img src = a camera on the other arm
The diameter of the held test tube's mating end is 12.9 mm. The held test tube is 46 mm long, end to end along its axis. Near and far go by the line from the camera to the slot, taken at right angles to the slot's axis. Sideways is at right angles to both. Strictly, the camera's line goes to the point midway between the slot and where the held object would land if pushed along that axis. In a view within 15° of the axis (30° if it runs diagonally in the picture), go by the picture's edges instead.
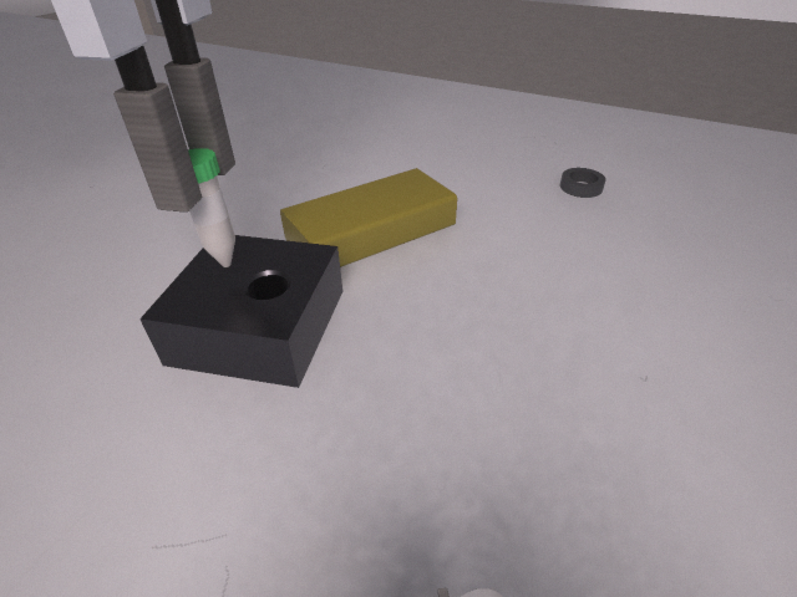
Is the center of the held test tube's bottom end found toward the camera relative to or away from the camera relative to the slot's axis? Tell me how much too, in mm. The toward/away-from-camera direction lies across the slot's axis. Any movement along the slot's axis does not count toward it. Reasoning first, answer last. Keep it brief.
Tip at x=226, y=265, slot at x=267, y=284
Gap along the axis ≈ 7.4 mm
Pushed straight in, it lands at x=231, y=279
Its miss has a component of 13.7 px away from the camera
Scale that way ≈ 1.46 px/mm
Offset = 13.7 / 1.46 = 9.4 mm
Answer: Away, 9.4 mm

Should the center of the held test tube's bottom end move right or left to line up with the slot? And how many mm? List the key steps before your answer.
Tip at x=226, y=265, slot at x=267, y=284
Gap along the axis ≈ 7.4 mm
Pushed straight in, it lands at x=231, y=279
Its miss has a component of 33.7 px left
Scale that way ≈ 2.53 px/mm
Offset = 33.7 / 2.53 = 13.3 mm
Answer: Right, 13.3 mm
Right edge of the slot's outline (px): x=287, y=279
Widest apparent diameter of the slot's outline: 41 px
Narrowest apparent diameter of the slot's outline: 24 px
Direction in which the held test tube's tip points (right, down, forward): [0.05, 0.77, 0.64]
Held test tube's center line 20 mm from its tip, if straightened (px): x=213, y=222
